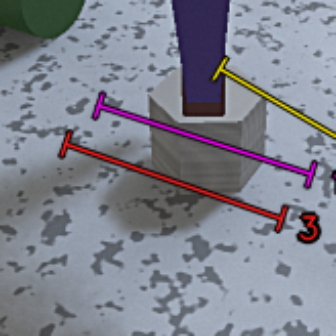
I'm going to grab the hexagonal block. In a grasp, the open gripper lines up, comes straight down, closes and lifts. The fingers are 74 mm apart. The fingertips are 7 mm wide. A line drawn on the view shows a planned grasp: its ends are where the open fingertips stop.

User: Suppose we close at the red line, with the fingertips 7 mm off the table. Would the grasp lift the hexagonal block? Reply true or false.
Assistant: false
